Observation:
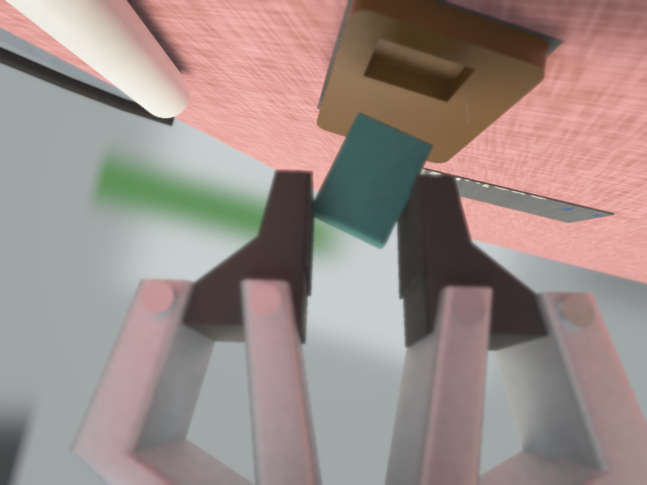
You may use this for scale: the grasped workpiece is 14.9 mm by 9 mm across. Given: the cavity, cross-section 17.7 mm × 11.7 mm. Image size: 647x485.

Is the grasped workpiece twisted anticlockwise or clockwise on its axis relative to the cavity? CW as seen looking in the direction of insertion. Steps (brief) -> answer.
Across its leading end, its midline runs from (358, 120) to (429, 152)
Matched to the cavity, that would run from (359, 117) to (427, 154)
So it's rolled about 10° anticlockwise
=> Anticlockwise
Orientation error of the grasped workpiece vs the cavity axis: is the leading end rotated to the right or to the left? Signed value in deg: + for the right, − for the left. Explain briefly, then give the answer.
Leading end at (393, 136)
20 mm back along its center line: (347, 229)
If it were straight, that would be at (371, 235)
The difference has a component of 24.9 px to the left
At about 5.47 px/mm, that's 24.9 / 5.47 = 4.6 mm
Its tail end leans asin(4.6 / 20) = 13° that way, so its leading end points to the right
=> +13
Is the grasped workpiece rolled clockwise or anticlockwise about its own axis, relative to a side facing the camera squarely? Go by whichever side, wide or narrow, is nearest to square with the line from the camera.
Anticlockwise
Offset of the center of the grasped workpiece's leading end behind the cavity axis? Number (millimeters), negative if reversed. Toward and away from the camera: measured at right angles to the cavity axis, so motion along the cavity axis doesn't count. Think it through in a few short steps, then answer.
Leading end at (393, 136), cavity at (415, 72)
Gap along the axis ≈ 10.7 mm
Pushed straight in, it lands at (404, 87)
Its miss has a component of 16.2 px away from the viewer
Scale that way ≈ 3.15 px/mm
Offset = 16.2 / 3.15 = 5.1 mm
=> +5.1
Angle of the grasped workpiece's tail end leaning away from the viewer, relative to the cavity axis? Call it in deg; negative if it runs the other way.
+7
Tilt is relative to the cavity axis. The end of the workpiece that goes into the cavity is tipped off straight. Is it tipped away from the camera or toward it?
toward
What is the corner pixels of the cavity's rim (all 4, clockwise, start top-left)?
(379, 38), (475, 69), (447, 102), (362, 76)
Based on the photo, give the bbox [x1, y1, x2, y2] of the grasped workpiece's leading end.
[357, 110, 434, 159]
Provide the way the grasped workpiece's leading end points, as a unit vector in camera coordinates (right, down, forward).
[0.44, -0.89, 0.09]
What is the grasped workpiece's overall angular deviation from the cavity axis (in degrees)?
15
